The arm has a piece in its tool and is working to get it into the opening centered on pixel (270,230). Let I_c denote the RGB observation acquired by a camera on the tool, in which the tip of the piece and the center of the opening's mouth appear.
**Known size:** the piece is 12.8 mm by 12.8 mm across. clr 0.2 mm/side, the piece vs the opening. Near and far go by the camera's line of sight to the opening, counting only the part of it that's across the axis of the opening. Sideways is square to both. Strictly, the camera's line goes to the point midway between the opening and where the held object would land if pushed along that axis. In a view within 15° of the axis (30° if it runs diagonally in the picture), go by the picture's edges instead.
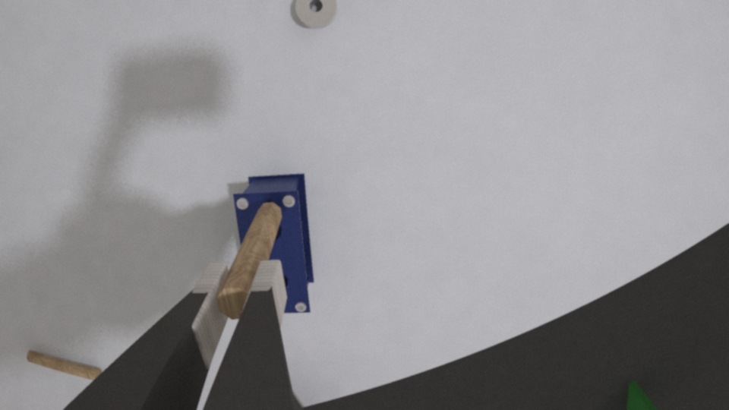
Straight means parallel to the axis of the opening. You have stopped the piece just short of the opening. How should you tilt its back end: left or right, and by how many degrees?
Left, 2°
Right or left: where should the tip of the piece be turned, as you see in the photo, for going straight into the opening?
right
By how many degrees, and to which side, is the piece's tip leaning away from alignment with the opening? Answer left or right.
2 degrees, left
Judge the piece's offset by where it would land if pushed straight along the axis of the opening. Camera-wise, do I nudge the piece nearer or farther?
farther
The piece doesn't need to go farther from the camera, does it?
Yes, it does.
